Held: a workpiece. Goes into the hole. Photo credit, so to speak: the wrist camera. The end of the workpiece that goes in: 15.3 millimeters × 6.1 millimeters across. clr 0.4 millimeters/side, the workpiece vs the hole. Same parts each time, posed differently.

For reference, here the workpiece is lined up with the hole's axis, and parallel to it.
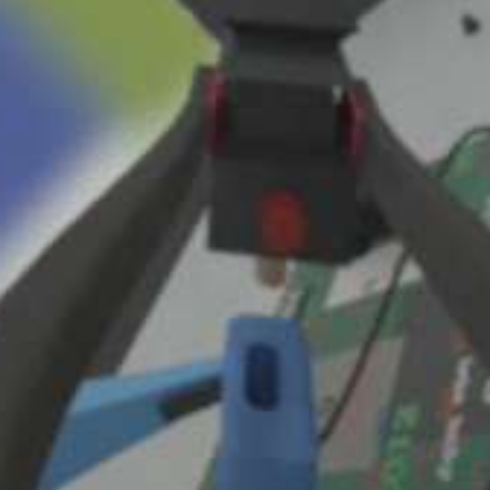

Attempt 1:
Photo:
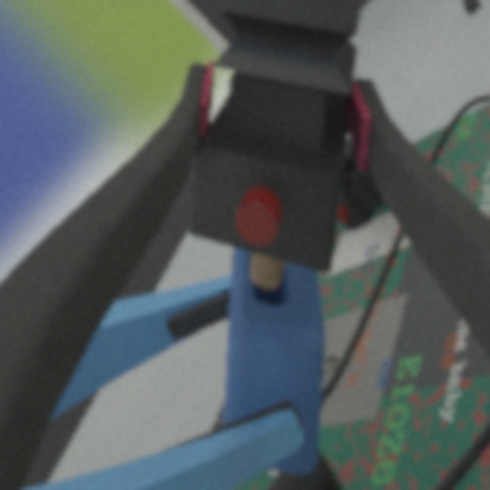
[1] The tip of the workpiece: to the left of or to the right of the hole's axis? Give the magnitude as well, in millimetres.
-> 0.2 mm left
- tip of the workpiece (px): (270, 263)
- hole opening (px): (270, 275)

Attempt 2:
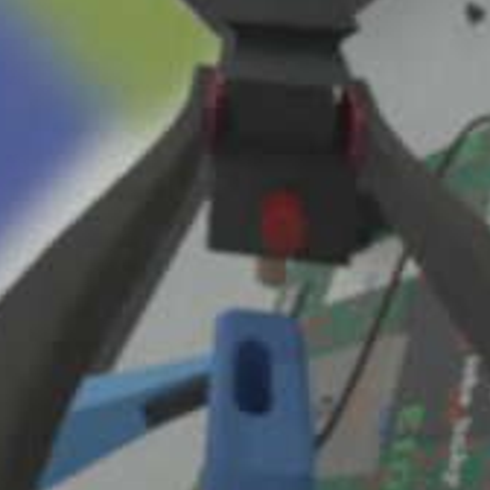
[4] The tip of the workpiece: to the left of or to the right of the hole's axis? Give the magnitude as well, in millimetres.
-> 1.6 mm right
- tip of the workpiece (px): (269, 262)
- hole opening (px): (254, 372)
